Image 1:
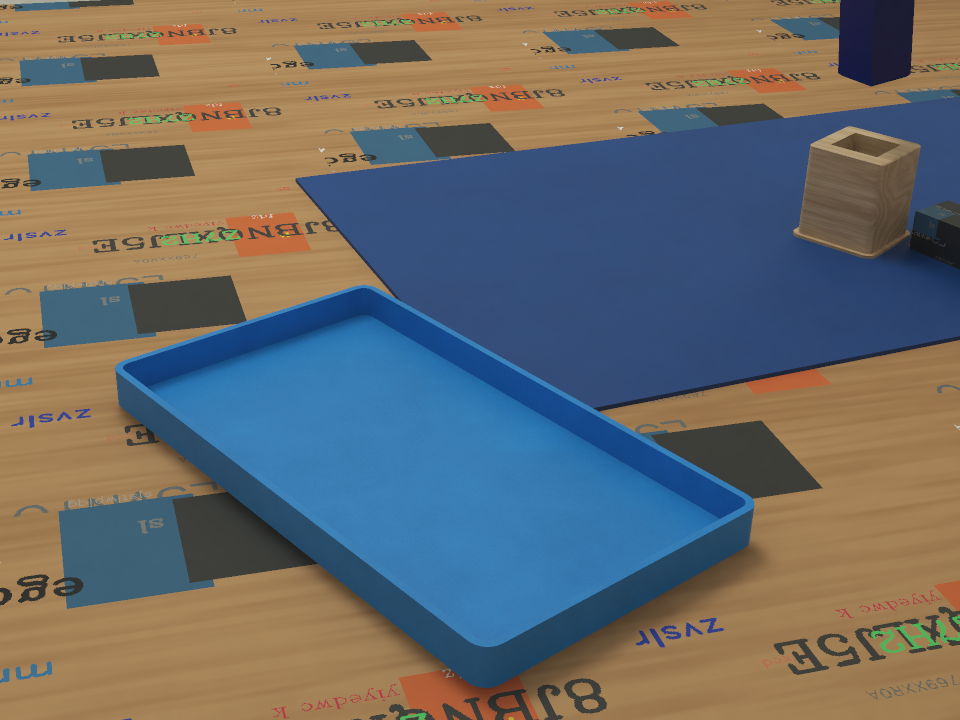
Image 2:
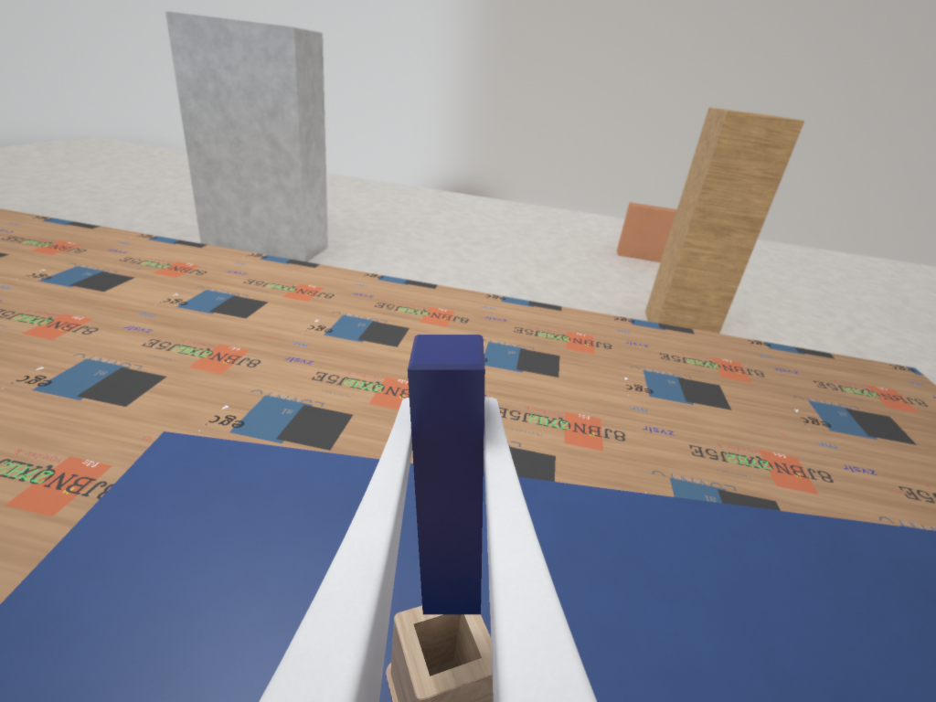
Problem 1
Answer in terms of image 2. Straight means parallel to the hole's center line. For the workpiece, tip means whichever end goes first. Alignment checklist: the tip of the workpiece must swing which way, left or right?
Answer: left
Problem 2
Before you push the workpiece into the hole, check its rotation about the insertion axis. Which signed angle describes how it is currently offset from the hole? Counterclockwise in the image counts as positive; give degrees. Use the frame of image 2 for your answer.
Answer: -22°
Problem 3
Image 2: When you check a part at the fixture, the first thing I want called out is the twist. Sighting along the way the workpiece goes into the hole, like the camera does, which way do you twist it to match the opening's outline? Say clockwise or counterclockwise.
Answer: counterclockwise
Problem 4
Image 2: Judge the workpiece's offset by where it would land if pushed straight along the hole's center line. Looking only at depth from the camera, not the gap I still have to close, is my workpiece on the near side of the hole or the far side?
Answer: It's on the far side.
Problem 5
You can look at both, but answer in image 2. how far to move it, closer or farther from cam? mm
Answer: closer, 1 mm
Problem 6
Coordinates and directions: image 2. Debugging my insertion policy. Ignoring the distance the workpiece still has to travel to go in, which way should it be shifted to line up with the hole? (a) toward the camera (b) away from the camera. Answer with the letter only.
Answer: a
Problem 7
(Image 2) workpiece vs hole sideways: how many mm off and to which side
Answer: 1 mm, left
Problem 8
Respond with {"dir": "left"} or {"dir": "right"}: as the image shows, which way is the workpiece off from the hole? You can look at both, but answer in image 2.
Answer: {"dir": "left"}
